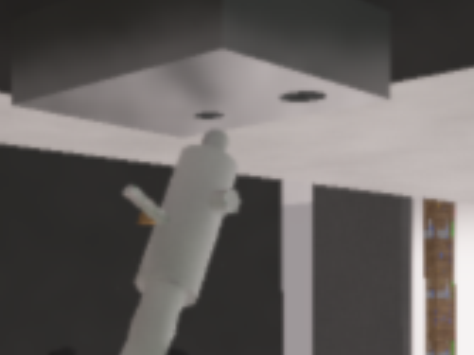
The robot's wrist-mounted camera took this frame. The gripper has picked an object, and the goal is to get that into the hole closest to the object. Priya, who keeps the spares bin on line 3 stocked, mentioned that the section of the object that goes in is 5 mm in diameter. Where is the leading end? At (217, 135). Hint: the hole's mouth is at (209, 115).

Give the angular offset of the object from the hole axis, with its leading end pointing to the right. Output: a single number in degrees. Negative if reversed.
16
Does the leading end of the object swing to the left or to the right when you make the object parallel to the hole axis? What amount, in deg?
Left, 16°
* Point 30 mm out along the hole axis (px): (209, 276)
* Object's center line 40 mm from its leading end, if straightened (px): (218, 347)
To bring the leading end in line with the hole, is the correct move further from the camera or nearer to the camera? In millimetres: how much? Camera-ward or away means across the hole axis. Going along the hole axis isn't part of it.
Can't tell exactly from this view: probably between 10.0 mm nearer and 1.0 mm further. A closer look or another angle would help.
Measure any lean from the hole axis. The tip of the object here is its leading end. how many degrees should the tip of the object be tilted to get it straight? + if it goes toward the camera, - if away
+25°
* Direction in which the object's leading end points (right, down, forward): [0.31, -0.87, 0.39]
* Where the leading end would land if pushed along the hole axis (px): (217, 117)
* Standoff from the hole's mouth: 3.4 mm
